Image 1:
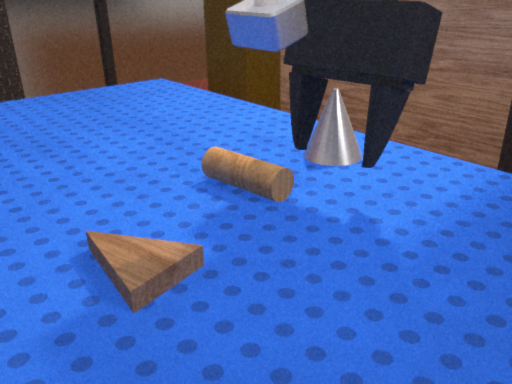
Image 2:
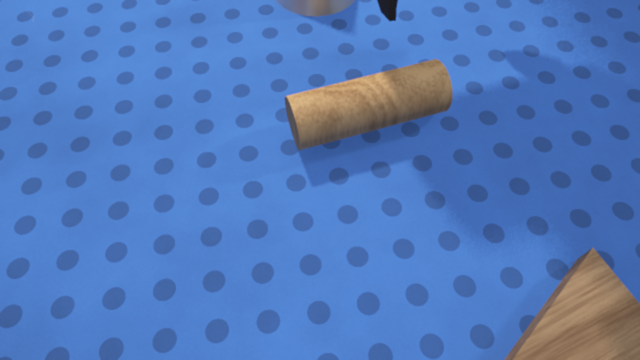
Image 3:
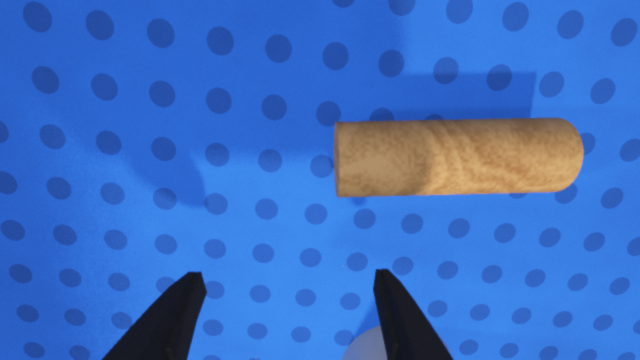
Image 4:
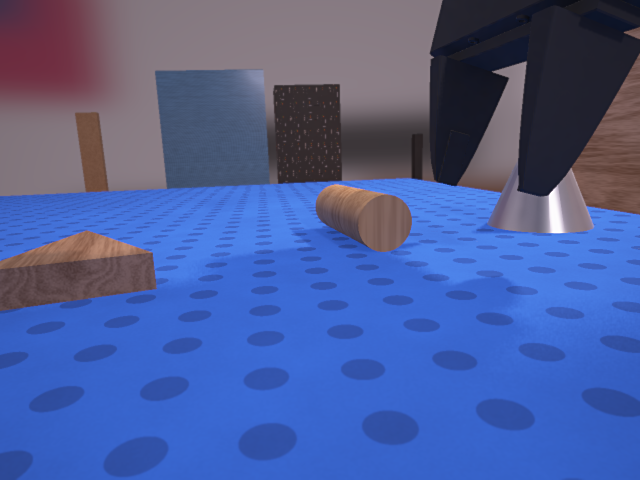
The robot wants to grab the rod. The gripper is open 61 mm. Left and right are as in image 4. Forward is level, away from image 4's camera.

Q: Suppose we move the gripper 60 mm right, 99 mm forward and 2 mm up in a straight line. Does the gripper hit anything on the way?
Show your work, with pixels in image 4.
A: Path of the gripper's tip: (482, 188) to (517, 170)
Height above the table: 30 mm to 32 mm
After 93 mm, a finger hits the steel cone at (555, 176).
Answer: Yes.
